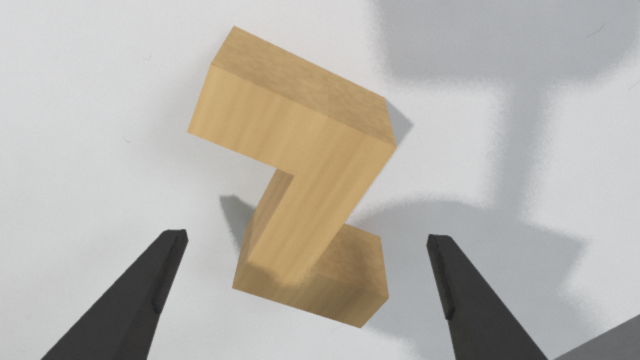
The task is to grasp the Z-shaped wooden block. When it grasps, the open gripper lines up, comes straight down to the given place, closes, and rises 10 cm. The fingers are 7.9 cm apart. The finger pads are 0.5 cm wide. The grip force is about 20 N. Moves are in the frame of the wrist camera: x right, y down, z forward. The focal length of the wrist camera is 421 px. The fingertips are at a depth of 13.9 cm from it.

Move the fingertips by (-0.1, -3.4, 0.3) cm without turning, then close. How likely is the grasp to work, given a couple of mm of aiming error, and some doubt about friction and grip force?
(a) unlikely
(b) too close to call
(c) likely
c
